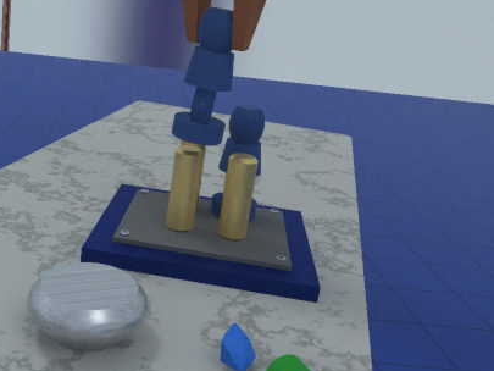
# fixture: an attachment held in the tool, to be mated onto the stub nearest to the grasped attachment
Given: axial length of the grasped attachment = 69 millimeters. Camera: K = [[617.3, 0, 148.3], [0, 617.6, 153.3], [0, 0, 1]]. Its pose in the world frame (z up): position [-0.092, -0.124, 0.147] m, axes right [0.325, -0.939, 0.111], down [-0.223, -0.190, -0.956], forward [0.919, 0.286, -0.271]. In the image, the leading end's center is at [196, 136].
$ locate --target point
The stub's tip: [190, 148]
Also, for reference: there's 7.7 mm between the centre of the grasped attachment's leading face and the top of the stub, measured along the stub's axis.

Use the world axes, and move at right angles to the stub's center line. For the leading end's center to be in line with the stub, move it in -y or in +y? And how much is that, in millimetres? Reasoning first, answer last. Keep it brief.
Move right ≈ -2.7 mm, along [0.23, -0.97, 0.00]
Move away from the camera ≈ 3.8 mm, along [0.97, 0.23, 0.00]
y: -2.7 × -0.97 + 3.8 × 0.23 = 3.5 mm
Final answer: +y, 3.5 mm
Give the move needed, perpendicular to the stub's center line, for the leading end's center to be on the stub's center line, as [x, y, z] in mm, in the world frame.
[3.0, 3.4, 0.0]
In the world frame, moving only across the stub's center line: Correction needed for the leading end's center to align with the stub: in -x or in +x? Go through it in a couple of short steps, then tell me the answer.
Move right ≈ -2.7 mm, along [0.23, -0.97, 0.00]
Move away from the camera ≈ 3.8 mm, along [0.97, 0.23, 0.00]
x: -2.7 × 0.23 + 3.8 × 0.97 = 3.1 mm
Final answer: +x
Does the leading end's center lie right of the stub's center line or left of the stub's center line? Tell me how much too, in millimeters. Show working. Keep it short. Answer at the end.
Leading end at [196, 136], stub at [190, 148]
Gap along the axis ≈ 7.7 mm
Pushed straight on, it lands at [194, 150]
Its miss has a component of 4.8 px right
Scale that way ≈ 1.82 px/mm
Offset = 4.8 / 1.82 = 2.6 mm
Final answer: Right, 2.6 mm
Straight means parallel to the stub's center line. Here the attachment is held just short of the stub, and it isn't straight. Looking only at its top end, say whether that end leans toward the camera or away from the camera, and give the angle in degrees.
Toward the camera, 2°
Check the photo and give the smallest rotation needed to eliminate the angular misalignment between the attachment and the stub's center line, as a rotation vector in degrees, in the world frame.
[-4, 1, 0]
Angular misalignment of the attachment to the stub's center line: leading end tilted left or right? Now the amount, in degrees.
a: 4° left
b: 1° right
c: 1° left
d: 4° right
a
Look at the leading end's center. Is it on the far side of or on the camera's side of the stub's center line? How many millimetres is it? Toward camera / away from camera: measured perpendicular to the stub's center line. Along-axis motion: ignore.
Can't tell exactly from this view: somewhere between 8.0 mm to the camera's side and 4.0 mm to the far side. A closer look or another angle would help.
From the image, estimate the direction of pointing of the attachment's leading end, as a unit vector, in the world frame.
[0.02, 0.08, -1.00]
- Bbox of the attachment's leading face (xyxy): [171, 128, 221, 145]
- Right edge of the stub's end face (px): [200, 149]
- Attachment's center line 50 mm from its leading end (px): [215, 46]
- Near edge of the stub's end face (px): [189, 150]
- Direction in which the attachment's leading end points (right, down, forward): [-0.18, 0.93, 0.31]
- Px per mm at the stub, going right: 1.8
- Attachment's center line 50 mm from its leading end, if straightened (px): [209, 44]
